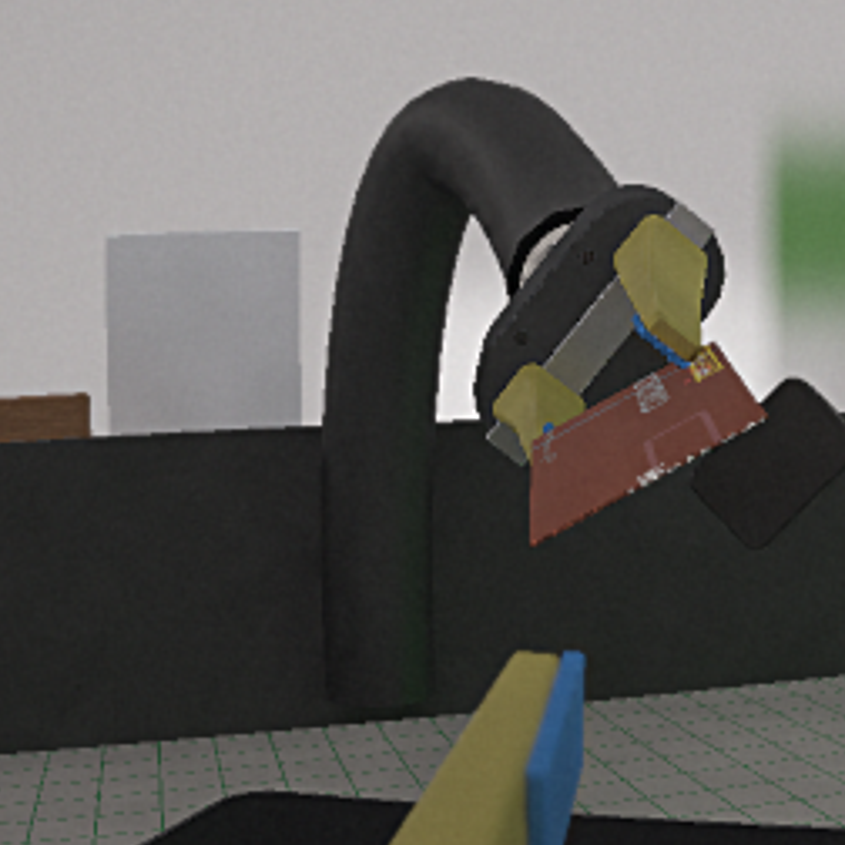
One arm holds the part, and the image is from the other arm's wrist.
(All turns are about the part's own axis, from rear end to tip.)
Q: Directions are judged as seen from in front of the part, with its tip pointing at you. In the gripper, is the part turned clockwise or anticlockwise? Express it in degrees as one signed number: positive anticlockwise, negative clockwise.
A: -22.1
